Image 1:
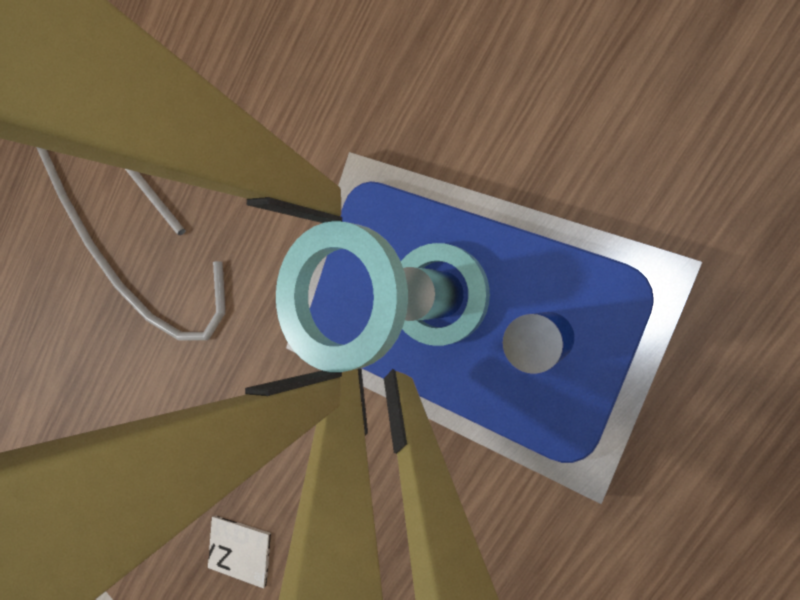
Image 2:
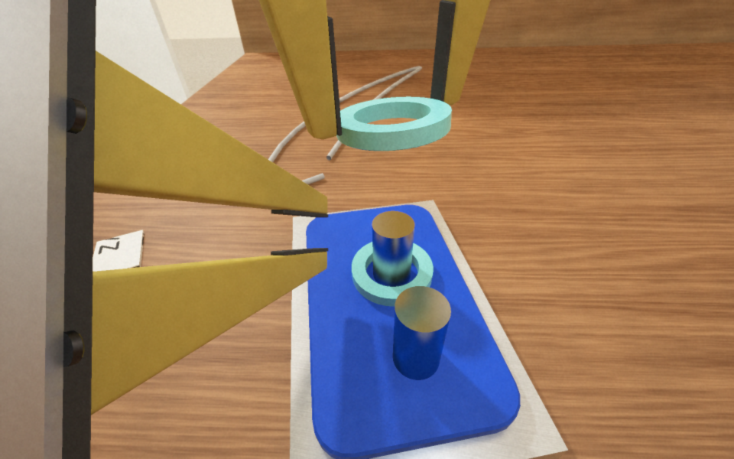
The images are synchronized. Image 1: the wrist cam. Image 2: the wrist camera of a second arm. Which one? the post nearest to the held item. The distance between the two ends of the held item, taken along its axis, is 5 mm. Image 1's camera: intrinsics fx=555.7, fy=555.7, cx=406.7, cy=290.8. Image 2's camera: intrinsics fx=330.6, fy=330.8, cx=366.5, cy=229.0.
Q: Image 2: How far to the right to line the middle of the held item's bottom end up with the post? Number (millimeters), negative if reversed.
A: 1
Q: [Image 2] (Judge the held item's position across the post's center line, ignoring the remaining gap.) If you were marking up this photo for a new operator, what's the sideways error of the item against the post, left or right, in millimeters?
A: Left, 1 mm
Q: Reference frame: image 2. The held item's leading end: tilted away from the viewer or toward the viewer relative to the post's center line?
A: Toward
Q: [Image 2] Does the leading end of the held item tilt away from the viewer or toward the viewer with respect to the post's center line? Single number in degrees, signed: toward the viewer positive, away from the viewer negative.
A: 6
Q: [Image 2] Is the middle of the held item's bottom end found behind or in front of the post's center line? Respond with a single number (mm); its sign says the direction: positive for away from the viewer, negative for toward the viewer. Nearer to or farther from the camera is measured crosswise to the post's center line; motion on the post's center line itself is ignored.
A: 0
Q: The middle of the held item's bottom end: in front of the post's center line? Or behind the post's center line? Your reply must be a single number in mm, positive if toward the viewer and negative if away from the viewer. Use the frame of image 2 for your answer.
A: 0
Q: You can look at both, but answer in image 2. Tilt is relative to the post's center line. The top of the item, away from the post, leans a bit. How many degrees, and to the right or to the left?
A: 4° to the left
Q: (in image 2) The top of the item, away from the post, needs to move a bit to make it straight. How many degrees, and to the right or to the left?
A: 4° to the right
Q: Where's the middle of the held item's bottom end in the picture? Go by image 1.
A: (345, 296)
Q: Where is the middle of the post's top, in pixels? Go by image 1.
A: (409, 293)
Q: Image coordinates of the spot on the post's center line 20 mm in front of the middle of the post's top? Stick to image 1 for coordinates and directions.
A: (381, 293)
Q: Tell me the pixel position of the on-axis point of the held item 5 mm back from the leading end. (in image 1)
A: (333, 296)
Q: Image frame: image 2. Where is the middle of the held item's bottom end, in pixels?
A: (392, 129)
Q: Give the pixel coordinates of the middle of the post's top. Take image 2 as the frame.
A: (393, 223)
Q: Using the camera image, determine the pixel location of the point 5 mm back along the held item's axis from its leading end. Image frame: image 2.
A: (391, 113)
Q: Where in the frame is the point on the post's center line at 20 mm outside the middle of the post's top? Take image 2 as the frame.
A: (394, 180)
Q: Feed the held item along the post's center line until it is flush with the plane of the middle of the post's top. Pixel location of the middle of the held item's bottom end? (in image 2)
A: (390, 223)
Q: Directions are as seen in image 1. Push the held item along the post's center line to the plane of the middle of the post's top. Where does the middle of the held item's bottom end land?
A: (407, 296)
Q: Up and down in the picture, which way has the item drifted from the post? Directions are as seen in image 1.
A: Down
